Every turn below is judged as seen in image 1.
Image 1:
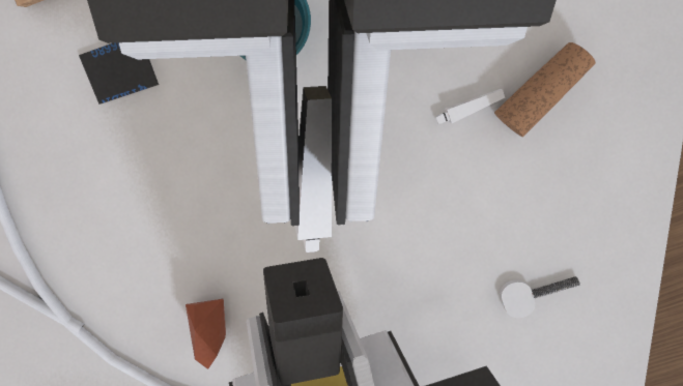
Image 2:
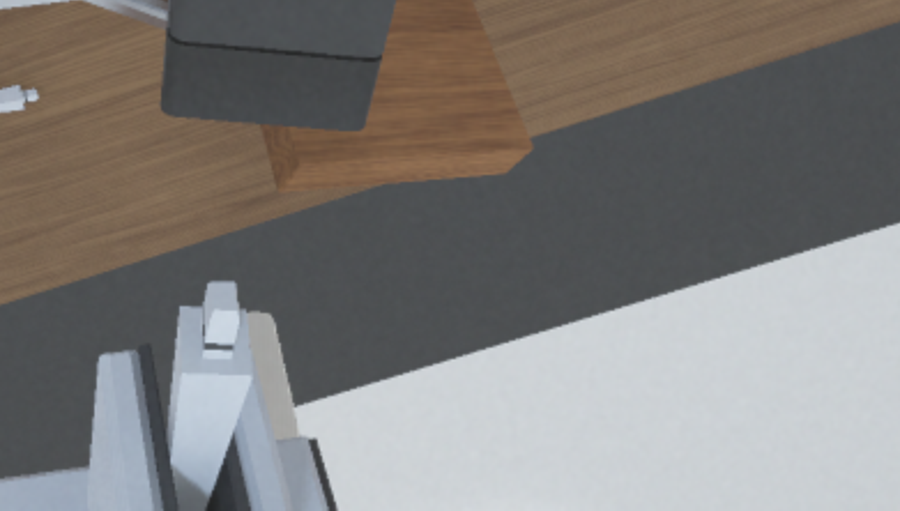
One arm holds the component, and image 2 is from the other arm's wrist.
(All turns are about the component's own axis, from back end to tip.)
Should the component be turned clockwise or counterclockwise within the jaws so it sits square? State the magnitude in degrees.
Clockwise, 8.6°
